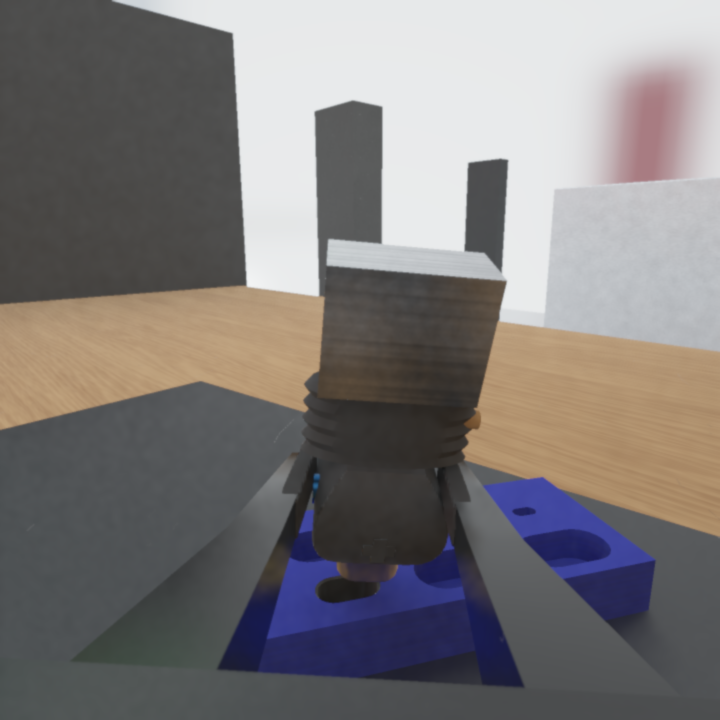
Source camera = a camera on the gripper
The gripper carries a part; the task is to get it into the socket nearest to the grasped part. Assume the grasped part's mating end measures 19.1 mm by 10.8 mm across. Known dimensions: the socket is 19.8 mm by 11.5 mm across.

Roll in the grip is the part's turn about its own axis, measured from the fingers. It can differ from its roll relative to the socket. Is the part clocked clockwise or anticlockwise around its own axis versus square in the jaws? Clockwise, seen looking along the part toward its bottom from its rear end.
Anticlockwise
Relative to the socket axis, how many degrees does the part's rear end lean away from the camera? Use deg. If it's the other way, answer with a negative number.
-14
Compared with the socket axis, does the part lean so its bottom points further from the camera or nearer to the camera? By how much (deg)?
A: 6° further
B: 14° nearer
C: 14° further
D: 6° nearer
C
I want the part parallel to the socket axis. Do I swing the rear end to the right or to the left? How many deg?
Left, 6°
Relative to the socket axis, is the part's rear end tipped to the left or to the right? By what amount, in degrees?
Right, 6°
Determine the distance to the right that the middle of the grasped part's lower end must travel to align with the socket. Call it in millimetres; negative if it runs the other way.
-5.9
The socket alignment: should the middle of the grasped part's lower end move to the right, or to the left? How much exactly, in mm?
Left, 5.9 mm
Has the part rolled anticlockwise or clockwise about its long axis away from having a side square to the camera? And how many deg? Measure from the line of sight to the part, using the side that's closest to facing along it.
Anticlockwise, 9°
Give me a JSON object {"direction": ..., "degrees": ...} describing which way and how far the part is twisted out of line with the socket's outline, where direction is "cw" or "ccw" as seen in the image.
{"direction": "cw", "degrees": 13}
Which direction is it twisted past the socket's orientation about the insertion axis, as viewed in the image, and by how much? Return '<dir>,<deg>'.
clockwise,13
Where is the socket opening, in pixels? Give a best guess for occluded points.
(347, 587)
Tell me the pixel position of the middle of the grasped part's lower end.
(366, 568)
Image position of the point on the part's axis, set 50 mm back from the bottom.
(385, 438)
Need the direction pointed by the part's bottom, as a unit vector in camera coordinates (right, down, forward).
[-0.10, 0.88, 0.46]
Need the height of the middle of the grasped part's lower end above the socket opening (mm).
6.7 mm
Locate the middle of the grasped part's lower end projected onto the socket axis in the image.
(347, 568)
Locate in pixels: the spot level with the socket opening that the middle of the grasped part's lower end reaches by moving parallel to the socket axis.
(366, 586)
